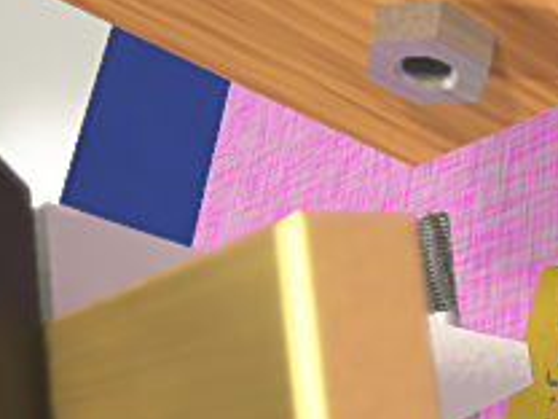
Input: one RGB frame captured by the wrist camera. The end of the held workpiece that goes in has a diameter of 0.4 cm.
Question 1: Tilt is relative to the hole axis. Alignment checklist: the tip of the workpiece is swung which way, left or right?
left
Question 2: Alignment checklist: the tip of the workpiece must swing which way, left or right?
right
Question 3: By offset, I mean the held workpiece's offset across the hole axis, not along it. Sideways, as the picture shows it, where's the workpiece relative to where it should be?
Too far right
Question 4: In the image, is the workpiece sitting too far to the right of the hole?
Yes
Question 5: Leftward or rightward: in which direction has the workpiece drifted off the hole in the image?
Rightward
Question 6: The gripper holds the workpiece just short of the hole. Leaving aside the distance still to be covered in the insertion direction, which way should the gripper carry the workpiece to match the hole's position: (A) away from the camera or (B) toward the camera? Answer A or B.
B
